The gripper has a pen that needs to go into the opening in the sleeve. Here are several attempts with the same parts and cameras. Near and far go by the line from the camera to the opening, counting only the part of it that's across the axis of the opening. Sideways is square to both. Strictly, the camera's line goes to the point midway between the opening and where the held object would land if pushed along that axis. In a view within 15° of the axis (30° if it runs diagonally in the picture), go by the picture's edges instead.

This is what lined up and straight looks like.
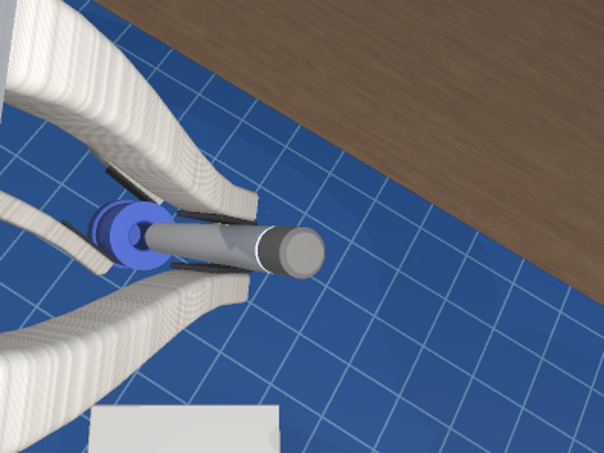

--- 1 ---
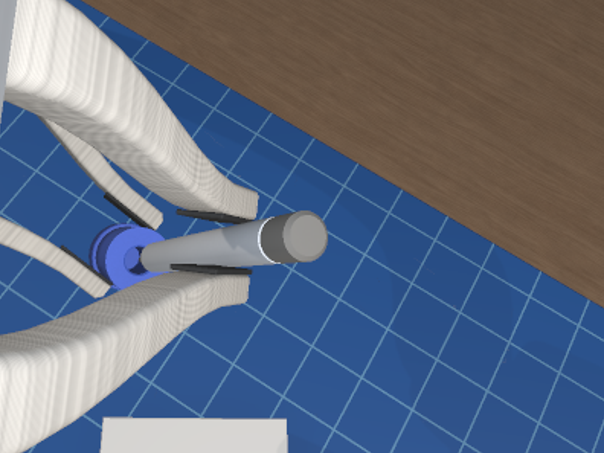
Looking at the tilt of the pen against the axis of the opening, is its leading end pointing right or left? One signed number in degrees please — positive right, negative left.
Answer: -4
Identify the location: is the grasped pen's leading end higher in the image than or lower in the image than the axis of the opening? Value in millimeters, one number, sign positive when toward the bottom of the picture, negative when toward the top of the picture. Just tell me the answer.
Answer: -0.9
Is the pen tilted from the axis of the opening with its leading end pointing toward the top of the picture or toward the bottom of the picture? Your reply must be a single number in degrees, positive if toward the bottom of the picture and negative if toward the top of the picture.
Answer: 5
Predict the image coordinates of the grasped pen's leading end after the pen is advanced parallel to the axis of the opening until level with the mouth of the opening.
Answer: [134, 258]

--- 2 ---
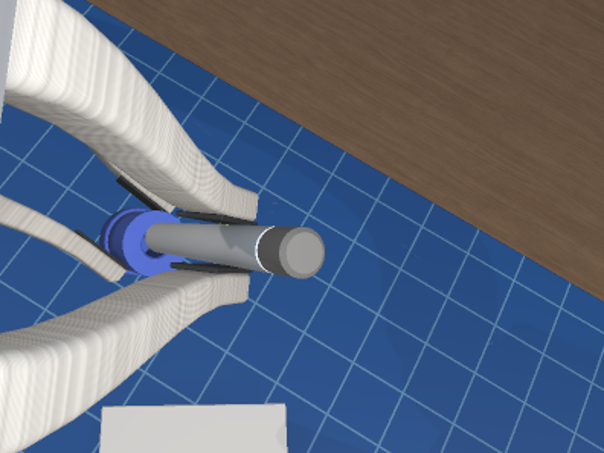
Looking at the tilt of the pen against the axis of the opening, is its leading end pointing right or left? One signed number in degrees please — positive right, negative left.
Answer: 0
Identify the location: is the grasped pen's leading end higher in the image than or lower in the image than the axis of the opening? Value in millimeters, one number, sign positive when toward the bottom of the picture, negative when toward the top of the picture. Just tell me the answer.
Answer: -3.3
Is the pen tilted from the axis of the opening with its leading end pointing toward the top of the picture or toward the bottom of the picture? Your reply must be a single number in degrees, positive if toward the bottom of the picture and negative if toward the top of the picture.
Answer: 0
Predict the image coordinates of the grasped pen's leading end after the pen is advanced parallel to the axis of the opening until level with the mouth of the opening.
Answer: [140, 235]

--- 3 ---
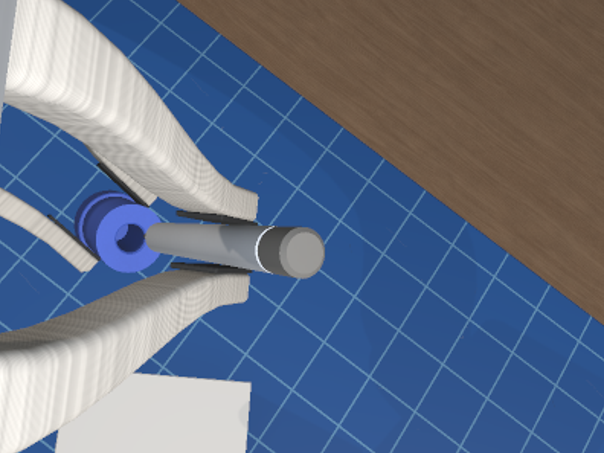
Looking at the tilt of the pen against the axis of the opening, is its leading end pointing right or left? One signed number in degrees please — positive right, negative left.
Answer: 0
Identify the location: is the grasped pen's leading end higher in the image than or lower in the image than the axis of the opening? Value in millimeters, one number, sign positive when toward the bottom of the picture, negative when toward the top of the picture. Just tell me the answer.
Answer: -0.8
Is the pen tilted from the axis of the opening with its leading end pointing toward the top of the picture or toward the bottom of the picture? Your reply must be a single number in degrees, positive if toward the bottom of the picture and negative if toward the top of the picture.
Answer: 7
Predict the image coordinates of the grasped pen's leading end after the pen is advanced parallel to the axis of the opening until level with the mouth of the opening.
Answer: [144, 235]

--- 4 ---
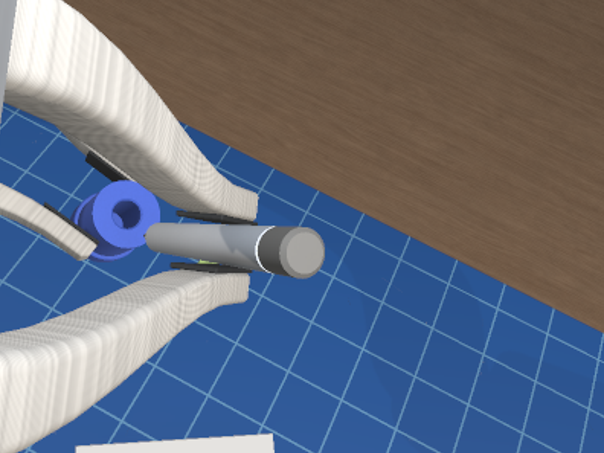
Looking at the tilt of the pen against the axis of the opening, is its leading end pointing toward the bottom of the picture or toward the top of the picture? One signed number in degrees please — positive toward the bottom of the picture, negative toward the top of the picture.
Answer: -7
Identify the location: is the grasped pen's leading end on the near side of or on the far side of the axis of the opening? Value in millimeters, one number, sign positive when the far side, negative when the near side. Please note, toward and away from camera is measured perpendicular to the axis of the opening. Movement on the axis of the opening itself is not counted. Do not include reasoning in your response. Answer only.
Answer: 1.1
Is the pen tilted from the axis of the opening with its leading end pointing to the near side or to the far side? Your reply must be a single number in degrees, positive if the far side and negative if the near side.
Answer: 6
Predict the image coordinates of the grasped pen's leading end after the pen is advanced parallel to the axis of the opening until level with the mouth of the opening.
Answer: [143, 236]

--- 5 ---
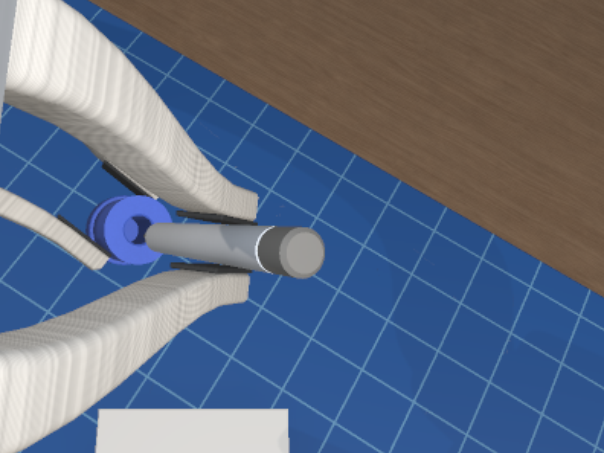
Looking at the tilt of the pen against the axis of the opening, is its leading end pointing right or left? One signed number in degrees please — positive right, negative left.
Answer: -2
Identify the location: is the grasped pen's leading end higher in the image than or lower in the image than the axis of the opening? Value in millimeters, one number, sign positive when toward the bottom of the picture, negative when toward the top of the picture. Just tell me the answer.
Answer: 2.2
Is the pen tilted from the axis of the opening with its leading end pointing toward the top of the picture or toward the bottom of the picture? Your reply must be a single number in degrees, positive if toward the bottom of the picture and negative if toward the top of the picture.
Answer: -1
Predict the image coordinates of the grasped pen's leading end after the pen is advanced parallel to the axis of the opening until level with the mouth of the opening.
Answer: [144, 235]

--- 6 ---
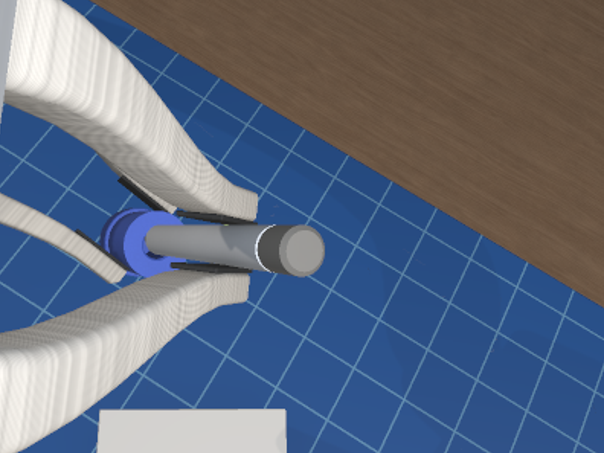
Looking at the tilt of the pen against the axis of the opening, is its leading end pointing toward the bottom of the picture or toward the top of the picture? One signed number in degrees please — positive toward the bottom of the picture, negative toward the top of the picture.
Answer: 1
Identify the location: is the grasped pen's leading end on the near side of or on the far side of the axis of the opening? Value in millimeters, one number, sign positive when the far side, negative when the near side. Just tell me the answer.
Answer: -5.5
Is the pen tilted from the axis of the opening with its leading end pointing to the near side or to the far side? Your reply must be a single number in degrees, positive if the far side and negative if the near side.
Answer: 0
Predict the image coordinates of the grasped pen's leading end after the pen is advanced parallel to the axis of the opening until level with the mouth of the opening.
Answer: [143, 238]

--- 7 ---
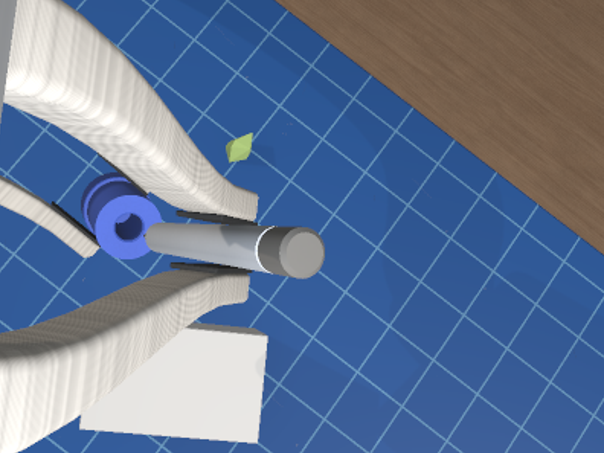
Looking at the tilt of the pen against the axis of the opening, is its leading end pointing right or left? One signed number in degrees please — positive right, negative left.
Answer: -5
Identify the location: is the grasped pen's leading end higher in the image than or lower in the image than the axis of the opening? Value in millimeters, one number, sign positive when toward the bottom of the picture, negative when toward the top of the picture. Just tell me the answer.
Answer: 0.7
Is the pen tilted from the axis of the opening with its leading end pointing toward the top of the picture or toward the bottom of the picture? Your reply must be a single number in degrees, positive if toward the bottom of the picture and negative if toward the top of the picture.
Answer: 14
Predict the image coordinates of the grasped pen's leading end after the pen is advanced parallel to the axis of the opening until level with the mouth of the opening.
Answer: [139, 228]
